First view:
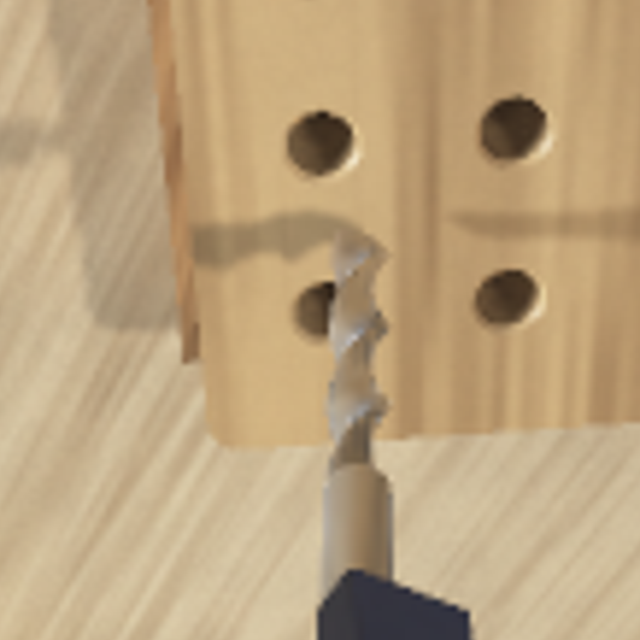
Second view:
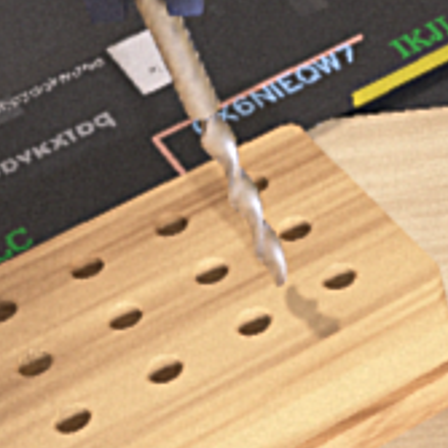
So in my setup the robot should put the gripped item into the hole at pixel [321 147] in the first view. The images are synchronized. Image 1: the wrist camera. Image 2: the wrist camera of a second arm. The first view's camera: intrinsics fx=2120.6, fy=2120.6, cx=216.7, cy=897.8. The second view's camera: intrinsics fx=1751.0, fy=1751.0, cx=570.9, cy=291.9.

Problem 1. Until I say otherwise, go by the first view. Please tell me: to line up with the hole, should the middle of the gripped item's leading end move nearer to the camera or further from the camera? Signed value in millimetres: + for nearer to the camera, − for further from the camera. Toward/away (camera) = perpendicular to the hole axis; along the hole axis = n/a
8

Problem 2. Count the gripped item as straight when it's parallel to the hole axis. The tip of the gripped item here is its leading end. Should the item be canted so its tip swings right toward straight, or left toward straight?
Left

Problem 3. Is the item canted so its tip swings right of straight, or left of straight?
Right

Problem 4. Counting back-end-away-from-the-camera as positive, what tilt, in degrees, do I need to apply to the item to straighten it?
6 degrees

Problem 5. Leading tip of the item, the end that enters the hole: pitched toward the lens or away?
Away
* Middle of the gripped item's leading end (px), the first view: (361, 245)
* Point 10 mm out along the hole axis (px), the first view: (326, 205)
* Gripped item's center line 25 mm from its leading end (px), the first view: (359, 380)
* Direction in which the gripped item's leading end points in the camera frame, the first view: [0.06, -0.68, 0.73]
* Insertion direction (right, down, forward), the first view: [-0.02, -0.75, 0.66]
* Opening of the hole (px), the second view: (253, 321)
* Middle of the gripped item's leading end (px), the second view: (279, 276)
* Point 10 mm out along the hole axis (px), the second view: (239, 281)
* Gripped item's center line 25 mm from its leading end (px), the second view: (236, 182)
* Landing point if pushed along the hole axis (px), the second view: (284, 291)
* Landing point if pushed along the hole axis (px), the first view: (358, 224)

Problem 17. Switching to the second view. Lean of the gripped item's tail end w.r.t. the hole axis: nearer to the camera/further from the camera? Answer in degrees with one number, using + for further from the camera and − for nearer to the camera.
-5
